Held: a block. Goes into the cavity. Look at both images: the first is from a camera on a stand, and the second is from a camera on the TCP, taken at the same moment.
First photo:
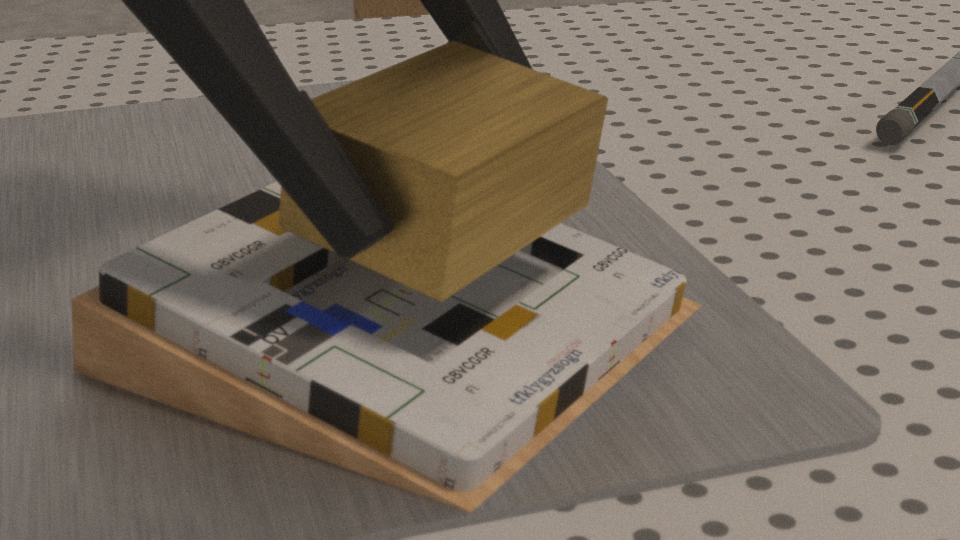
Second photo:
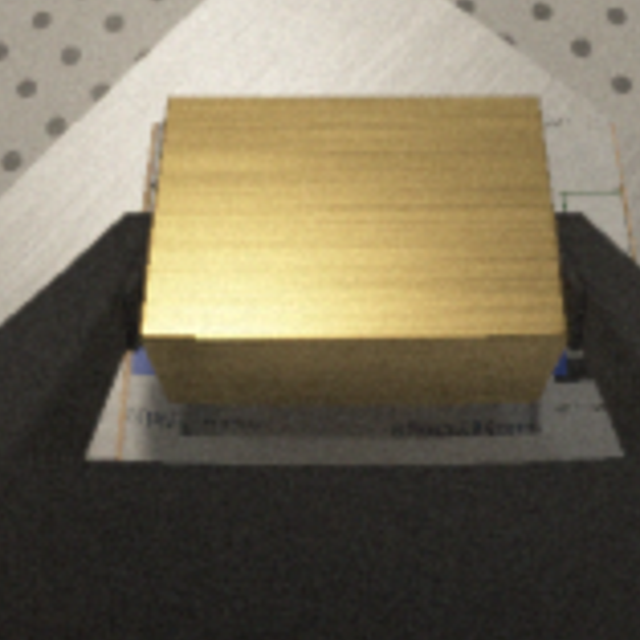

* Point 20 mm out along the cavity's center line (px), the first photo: x=440, y=186
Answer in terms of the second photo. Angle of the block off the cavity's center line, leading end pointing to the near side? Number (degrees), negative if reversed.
0
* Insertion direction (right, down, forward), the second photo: [-0.01, 0.60, 0.80]
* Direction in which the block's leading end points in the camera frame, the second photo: [-0.01, 0.61, 0.79]
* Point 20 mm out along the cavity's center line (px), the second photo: x=361, y=269
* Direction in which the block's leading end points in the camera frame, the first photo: [-0.13, 0.86, 0.50]
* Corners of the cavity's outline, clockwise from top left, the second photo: x=197, y=211, x=521, y=211, x=542, y=434, x=179, y=435
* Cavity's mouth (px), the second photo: x=360, y=319
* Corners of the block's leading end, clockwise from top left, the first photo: x=282, y=228, x=439, y=148, x=584, y=207, x=440, y=302
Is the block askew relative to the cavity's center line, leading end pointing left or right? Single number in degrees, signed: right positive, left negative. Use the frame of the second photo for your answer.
0
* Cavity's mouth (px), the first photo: x=430, y=267
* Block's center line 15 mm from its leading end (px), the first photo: x=448, y=154
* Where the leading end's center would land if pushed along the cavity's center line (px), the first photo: x=433, y=265
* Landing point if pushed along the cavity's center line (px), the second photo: x=353, y=319
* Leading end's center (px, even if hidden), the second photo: x=353, y=290
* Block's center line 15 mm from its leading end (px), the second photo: x=353, y=248
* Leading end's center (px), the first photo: x=440, y=217
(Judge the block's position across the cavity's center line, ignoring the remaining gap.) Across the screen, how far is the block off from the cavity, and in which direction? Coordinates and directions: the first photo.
0.7 mm to the right
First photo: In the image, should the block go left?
Yes
